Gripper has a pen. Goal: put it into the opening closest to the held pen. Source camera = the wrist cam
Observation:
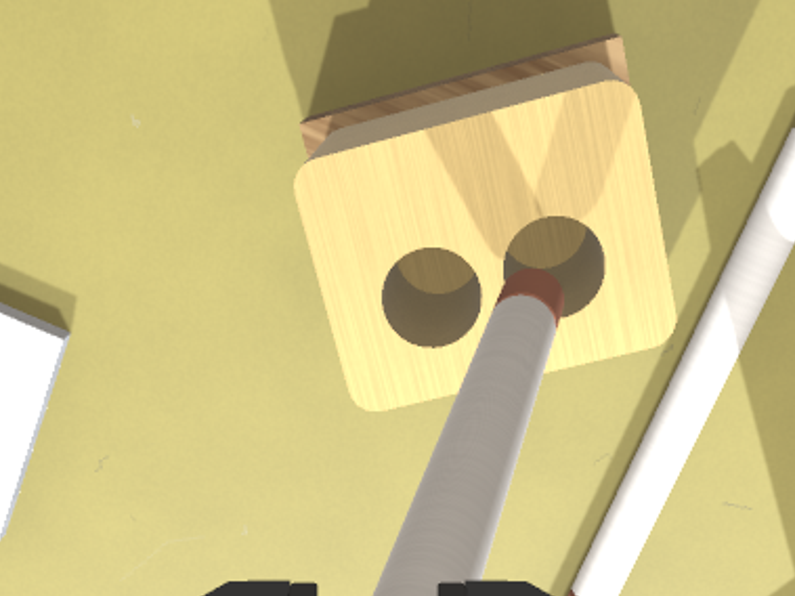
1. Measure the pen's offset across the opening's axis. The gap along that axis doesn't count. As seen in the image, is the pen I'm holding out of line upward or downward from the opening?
downward
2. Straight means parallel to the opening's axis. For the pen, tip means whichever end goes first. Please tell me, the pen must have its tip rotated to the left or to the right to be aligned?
To the left.
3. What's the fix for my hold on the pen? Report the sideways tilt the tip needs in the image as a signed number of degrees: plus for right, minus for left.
-9°
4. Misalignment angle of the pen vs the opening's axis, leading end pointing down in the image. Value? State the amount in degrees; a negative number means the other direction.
-7
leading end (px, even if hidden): [532, 297]
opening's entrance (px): [554, 268]
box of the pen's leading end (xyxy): [508, 273, 557, 320]
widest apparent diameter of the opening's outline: 105 px
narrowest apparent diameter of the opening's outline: 100 px
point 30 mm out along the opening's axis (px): [567, 320]
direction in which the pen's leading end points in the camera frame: [0.21, -0.53, 0.82]
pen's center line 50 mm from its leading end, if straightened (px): [551, 410]
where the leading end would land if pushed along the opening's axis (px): [530, 283]
